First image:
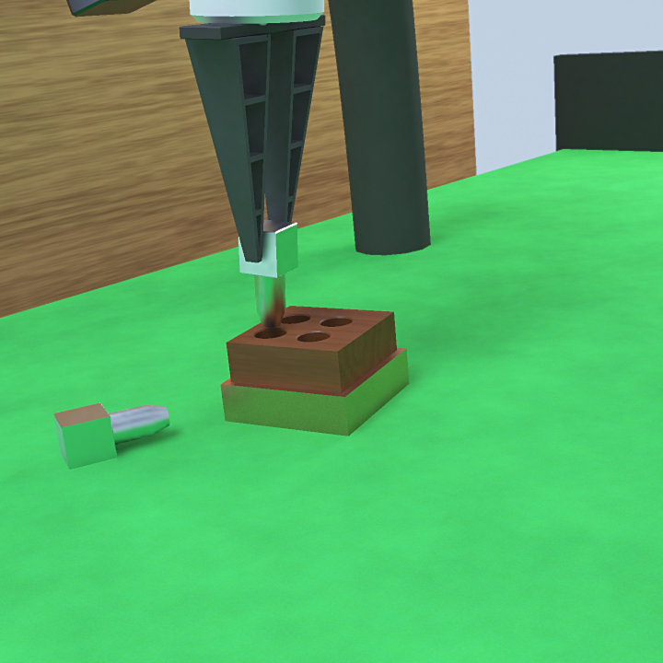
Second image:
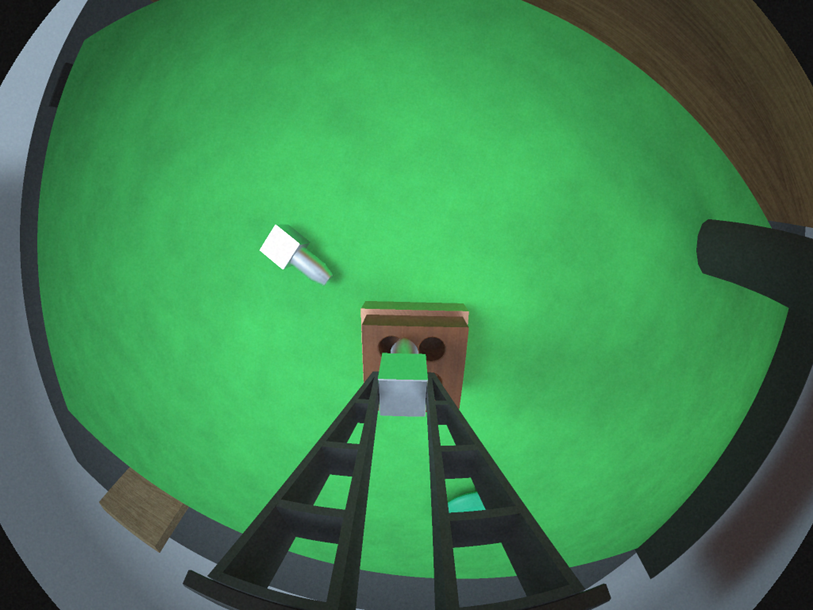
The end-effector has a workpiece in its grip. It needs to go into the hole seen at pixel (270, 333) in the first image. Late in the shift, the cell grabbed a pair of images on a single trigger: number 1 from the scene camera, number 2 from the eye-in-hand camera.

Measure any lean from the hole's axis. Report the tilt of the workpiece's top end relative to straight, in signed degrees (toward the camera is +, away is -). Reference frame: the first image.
+3°

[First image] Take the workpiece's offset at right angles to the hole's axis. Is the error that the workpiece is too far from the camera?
Yes

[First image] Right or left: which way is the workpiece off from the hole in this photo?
It's off to the right.

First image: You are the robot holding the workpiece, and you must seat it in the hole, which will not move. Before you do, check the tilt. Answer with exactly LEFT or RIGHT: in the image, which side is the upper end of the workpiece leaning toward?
RIGHT

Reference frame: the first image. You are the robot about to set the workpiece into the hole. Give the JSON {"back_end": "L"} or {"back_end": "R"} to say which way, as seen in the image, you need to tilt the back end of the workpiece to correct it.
{"back_end": "L"}
